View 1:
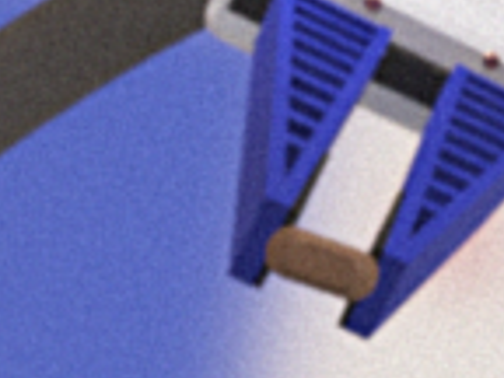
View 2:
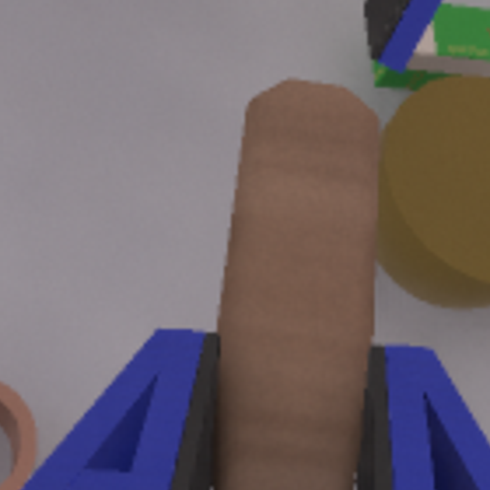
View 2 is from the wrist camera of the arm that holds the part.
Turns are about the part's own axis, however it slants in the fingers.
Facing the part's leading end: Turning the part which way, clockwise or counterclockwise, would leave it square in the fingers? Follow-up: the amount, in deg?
Clockwise, 6°
